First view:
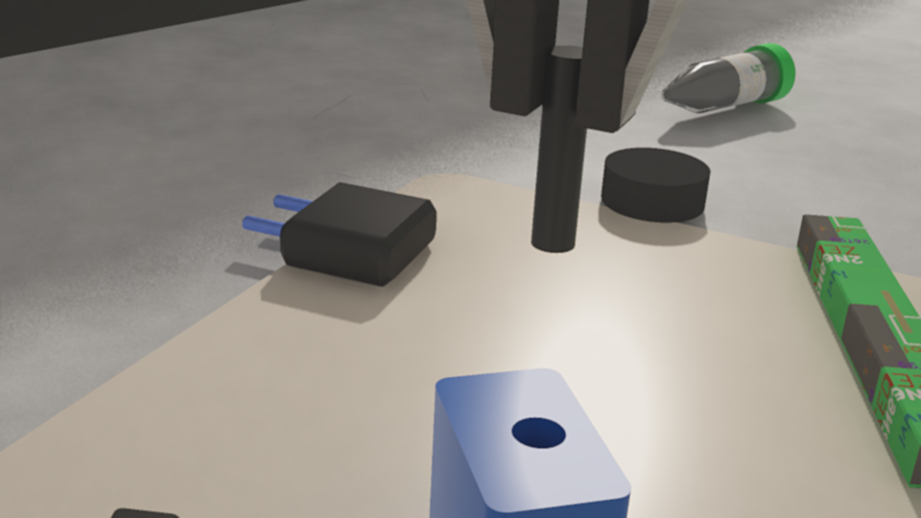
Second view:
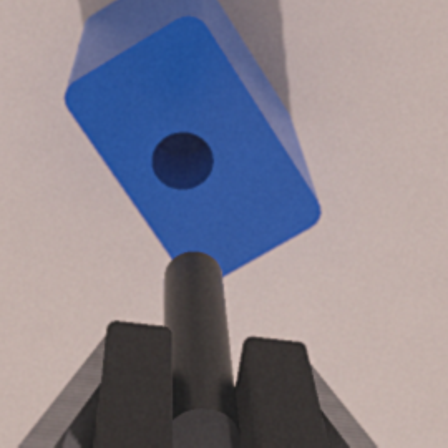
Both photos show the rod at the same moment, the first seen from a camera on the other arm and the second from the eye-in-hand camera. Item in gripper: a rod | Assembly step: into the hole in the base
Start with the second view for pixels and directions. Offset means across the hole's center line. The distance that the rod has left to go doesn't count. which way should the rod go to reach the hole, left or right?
left
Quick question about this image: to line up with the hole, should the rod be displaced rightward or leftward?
It should be displaced leftward.
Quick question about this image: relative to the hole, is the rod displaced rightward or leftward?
It's displaced rightward.
